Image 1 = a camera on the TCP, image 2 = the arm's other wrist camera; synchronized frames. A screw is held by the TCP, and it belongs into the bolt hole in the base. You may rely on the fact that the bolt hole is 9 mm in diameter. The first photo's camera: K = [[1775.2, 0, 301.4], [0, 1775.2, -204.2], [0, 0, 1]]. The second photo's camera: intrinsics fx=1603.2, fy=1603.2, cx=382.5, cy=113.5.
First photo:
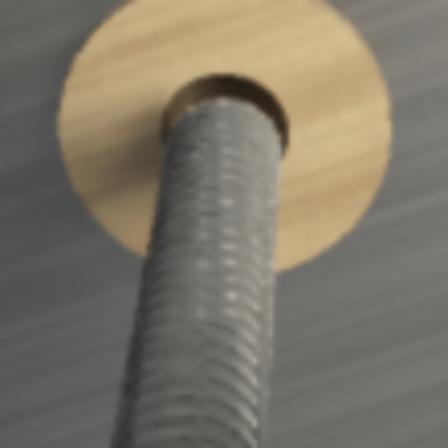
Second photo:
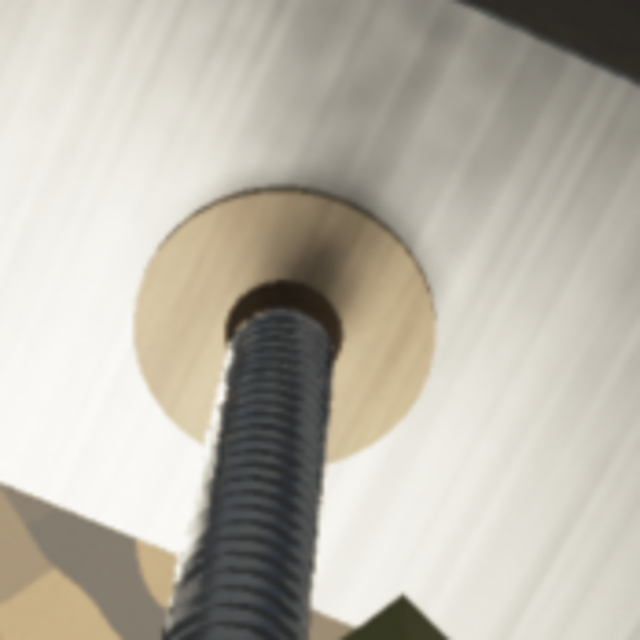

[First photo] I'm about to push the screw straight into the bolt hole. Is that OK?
Yes. It's lined up and straight, so slide it straight in.
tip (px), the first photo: (224, 148)
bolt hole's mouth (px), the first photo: (224, 132)
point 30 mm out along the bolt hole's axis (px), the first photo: (191, 398)
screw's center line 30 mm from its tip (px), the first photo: (190, 427)
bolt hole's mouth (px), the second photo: (283, 335)
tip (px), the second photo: (282, 355)
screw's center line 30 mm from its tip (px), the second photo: (243, 594)
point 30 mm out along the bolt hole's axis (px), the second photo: (246, 560)
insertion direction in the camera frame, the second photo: [0.01, -0.30, 0.95]
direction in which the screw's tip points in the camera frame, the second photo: [0.01, -0.30, 0.95]
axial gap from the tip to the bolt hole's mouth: 2.8 mm
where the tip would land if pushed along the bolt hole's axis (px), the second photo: (285, 338)
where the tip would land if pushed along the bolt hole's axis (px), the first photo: (226, 128)

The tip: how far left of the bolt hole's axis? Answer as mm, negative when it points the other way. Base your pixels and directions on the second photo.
-0.2

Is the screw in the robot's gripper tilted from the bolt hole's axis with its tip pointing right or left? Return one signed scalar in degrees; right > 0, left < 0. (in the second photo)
0
